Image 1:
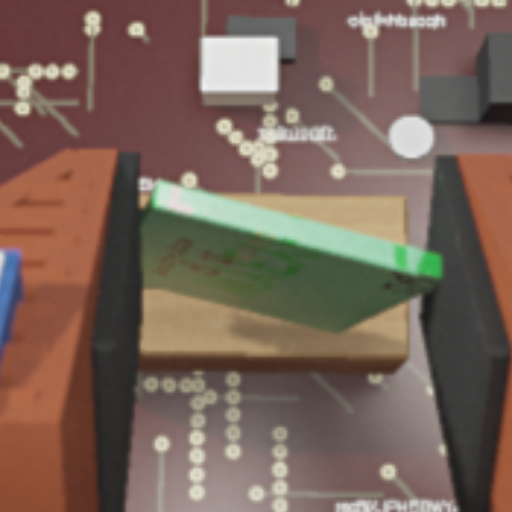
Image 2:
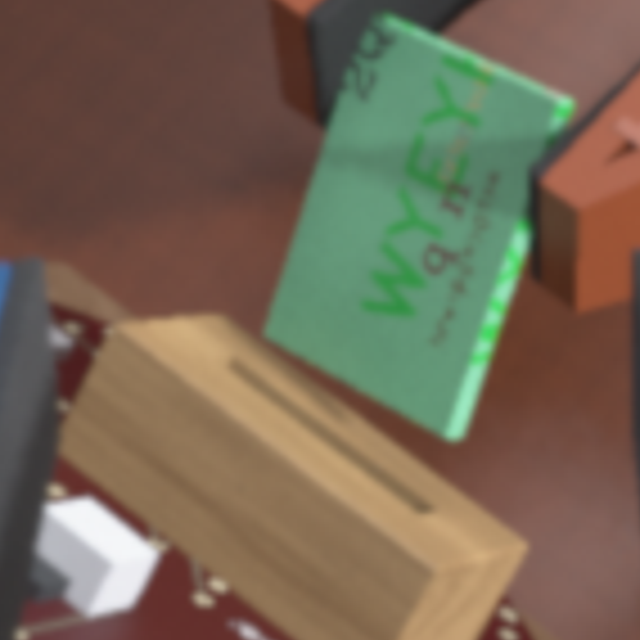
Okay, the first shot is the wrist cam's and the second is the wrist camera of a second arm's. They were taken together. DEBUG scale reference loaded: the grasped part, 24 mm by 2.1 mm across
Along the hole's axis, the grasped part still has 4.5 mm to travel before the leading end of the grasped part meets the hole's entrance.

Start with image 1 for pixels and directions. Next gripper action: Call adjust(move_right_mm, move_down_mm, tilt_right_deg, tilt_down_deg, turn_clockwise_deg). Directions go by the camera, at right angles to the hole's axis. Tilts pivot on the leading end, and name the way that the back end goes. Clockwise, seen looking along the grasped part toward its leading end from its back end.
adjust(-0.5, -3.1, -11, -1, -12)

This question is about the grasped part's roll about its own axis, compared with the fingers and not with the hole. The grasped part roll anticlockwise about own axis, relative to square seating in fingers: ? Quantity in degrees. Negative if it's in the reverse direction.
-12
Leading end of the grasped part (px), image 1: (224, 295)
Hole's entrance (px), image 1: (219, 273)
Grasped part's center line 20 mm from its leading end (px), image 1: (270, 259)
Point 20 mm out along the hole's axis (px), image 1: (220, 230)
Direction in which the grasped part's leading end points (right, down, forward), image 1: [-0.16, 0.19, 0.97]
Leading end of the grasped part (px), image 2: (359, 387)
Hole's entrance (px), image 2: (324, 433)
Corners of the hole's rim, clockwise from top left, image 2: (211, 357), (233, 355), (438, 510), (419, 515)
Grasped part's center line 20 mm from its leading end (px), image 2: (427, 181)
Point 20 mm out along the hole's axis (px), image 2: (423, 247)
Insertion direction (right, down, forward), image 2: [-0.48, 0.82, 0.31]
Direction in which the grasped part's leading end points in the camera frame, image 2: [-0.33, 0.92, 0.23]
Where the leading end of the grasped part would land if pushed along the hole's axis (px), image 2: (338, 427)
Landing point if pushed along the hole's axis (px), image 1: (224, 303)

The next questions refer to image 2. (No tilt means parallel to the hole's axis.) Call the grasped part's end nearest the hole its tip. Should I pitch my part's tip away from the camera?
Yes.

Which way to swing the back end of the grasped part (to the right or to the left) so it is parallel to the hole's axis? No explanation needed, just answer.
Right

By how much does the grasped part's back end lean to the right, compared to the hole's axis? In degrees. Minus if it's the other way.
-10
